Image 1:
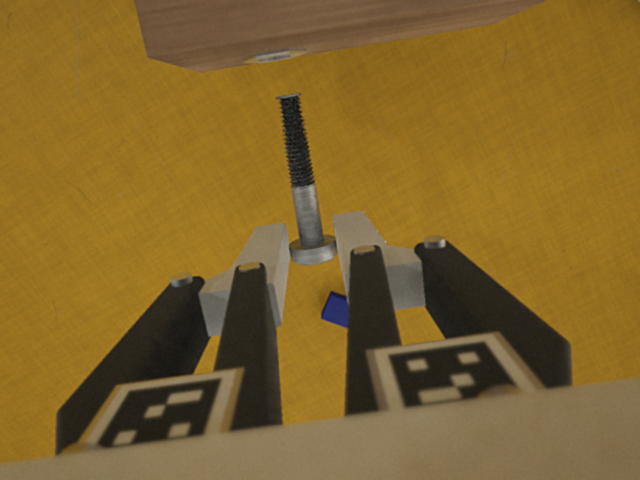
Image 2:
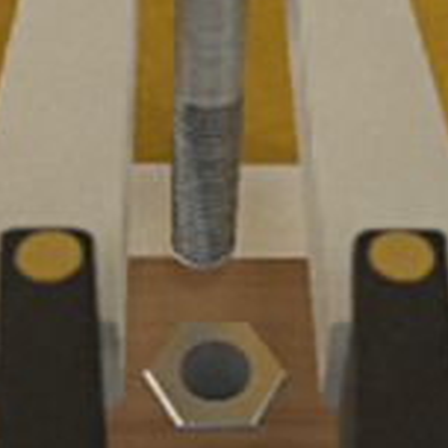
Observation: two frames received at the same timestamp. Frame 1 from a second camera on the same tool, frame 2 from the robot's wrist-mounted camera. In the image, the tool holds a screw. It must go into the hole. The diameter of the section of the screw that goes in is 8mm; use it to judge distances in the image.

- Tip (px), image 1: (288, 95)
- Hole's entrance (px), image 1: (274, 58)
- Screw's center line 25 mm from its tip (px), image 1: (302, 180)
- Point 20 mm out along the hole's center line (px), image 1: (287, 136)
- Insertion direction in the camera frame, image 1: [-0.15, -0.95, -0.27]
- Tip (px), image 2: (203, 244)
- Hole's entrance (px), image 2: (215, 370)
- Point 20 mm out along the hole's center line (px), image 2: (220, 259)
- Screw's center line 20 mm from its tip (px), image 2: (207, 126)
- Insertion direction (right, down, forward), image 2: [-0.04, 0.79, 0.61]
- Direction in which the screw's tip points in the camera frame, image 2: [-0.04, 0.79, 0.61]
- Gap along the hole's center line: 9.2 mm
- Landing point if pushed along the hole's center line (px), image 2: (201, 293)
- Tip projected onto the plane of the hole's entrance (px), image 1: (283, 61)
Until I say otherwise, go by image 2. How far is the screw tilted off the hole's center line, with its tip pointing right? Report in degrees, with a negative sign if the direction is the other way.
0
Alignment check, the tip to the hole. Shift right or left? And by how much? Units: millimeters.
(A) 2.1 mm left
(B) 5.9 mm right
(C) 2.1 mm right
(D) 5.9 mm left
C
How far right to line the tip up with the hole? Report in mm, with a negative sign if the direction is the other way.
2.1
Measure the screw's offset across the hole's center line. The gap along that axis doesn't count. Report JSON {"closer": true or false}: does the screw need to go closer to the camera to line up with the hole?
{"closer": true}
